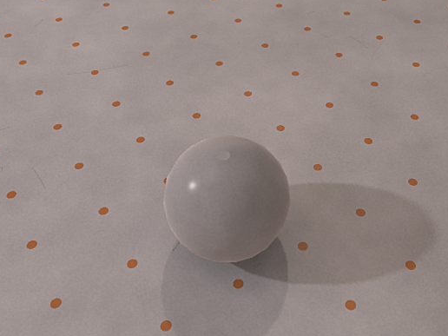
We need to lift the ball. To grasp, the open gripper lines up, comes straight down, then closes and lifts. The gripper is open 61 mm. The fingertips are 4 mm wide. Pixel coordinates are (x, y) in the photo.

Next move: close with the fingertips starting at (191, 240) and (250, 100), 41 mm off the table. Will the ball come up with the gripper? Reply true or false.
false
